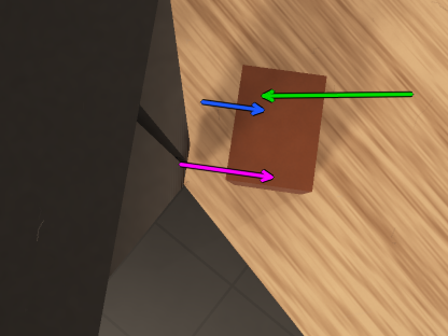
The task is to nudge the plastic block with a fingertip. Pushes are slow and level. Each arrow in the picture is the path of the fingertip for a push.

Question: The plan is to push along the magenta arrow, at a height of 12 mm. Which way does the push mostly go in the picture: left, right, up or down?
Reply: right

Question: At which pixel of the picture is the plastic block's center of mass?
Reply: [275, 136]

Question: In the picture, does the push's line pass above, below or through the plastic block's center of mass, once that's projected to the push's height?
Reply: Below it

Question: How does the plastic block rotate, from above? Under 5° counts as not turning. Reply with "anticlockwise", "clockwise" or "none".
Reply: anticlockwise
